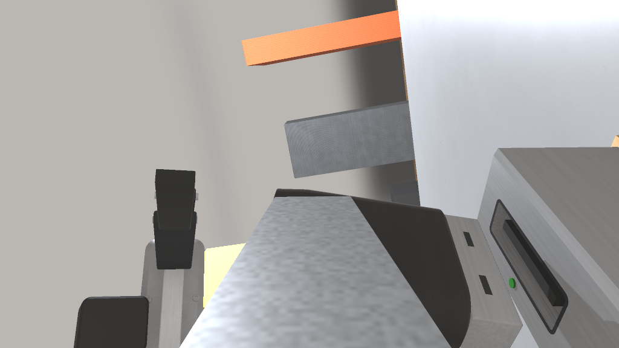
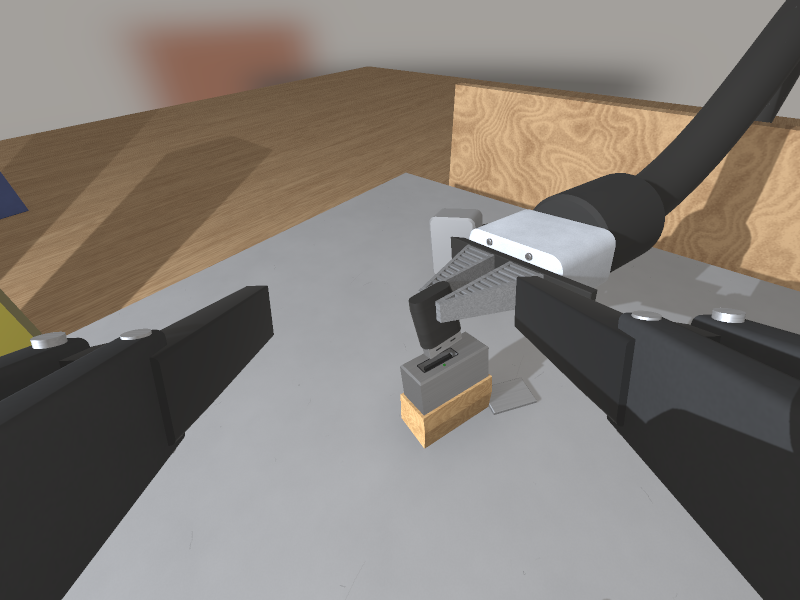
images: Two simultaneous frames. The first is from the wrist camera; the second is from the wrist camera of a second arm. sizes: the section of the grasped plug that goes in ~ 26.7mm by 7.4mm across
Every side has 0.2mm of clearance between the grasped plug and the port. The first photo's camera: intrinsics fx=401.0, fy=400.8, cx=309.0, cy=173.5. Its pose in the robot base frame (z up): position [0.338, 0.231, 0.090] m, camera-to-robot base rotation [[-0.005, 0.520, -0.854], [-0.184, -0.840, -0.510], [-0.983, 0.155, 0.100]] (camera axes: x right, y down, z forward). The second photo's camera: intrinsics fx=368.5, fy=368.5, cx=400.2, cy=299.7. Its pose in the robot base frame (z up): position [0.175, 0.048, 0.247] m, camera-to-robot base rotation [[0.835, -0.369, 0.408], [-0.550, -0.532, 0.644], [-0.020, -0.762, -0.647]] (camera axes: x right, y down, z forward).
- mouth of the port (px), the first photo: [521, 258]
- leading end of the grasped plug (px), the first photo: [490, 278]
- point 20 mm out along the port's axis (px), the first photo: [418, 258]
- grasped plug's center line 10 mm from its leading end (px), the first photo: [435, 270]
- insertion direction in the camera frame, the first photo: [1.00, -0.01, -0.01]
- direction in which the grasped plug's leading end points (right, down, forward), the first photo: [0.99, 0.15, -0.03]
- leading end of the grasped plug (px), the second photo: [443, 346]
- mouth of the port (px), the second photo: [437, 359]
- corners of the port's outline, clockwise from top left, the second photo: [417, 365], [450, 348], [457, 353], [424, 372]
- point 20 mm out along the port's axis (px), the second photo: [436, 335]
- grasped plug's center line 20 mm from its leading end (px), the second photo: [437, 321]
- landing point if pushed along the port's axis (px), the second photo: [444, 356]
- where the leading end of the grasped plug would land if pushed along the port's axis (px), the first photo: [535, 278]

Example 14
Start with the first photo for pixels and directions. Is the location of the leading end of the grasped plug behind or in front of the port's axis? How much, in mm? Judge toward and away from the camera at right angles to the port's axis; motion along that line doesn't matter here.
3.9 mm in front

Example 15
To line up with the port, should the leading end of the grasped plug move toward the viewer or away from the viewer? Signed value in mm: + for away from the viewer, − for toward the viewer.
+3.9

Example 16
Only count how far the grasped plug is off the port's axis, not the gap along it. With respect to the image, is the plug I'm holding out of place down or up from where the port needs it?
down

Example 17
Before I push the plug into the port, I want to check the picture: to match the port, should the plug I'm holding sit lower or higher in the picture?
higher

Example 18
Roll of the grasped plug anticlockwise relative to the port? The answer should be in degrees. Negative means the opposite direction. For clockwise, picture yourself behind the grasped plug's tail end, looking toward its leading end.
+0.7

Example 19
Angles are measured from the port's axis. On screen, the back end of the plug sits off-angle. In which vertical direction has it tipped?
Up

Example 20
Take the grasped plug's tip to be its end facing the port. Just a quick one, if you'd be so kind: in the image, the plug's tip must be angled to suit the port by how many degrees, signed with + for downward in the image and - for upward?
-8.9°
